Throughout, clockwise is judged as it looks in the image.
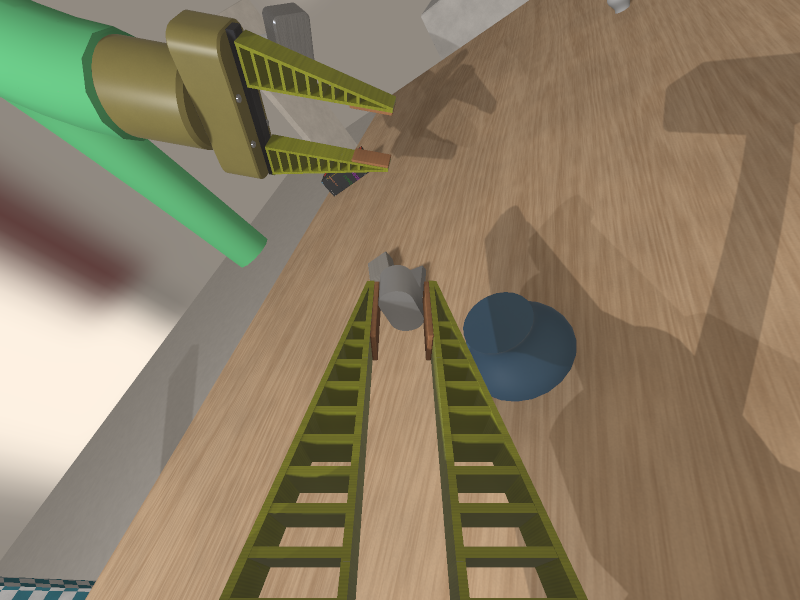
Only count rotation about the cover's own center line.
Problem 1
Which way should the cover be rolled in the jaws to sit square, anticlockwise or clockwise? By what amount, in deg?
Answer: Clockwise, 24 degrees

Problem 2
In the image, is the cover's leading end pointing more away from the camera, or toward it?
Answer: Away
